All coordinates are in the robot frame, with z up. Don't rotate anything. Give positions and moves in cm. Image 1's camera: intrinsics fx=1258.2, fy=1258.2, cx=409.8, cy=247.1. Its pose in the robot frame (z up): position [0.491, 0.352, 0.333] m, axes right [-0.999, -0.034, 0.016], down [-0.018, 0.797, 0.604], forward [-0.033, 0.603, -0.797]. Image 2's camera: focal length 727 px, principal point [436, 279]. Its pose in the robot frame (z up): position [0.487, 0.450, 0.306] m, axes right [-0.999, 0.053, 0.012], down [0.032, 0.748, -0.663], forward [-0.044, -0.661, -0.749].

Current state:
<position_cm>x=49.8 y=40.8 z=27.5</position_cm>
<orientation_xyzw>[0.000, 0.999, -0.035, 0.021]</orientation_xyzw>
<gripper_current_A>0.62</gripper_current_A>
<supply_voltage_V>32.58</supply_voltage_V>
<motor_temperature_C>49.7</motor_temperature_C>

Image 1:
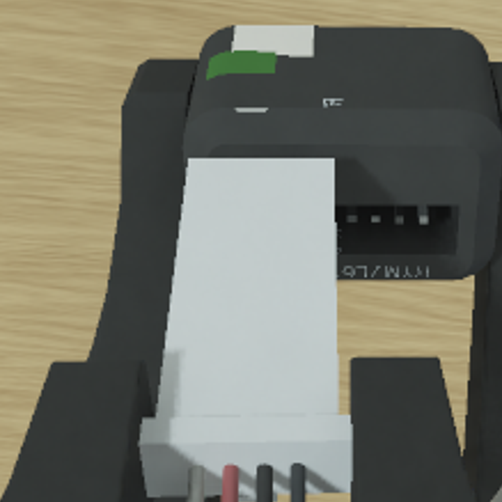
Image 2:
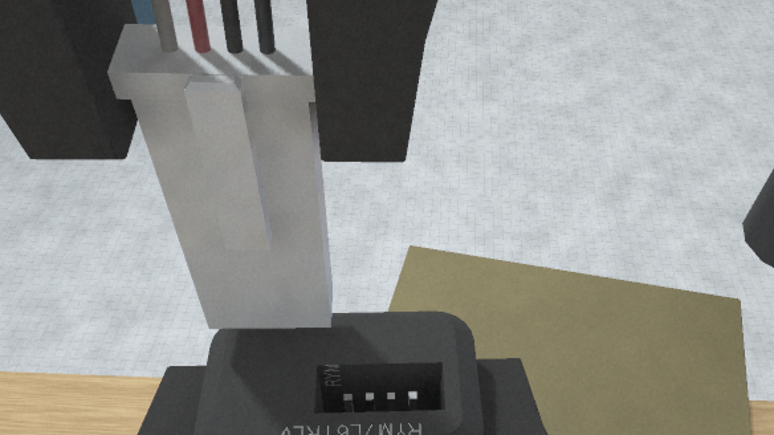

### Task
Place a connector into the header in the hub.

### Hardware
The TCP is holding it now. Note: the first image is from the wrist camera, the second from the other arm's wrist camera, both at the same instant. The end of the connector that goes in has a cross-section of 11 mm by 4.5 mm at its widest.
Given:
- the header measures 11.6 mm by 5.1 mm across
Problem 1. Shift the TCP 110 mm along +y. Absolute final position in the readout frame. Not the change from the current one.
x=49.8 y=51.8 z=27.5
